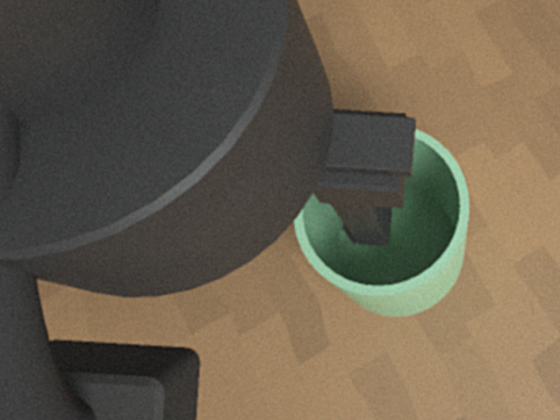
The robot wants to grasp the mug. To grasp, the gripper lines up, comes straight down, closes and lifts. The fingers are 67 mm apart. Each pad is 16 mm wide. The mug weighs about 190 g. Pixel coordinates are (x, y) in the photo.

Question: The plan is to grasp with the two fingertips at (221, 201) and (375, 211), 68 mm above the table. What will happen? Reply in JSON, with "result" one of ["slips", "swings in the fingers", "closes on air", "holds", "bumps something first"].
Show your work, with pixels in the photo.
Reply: Way in: clear.
The fingers overlap it by 24 mm from their tips.
Width at the pads: 16 mm
Once gripped, the pads press on it about 10° from head-on.
Weight: about 190 g
Center of mass: (379, 227), 29 mm horizontally from the middle of where it's gripped
The pads can hold that.
Answer: {"result": "holds"}
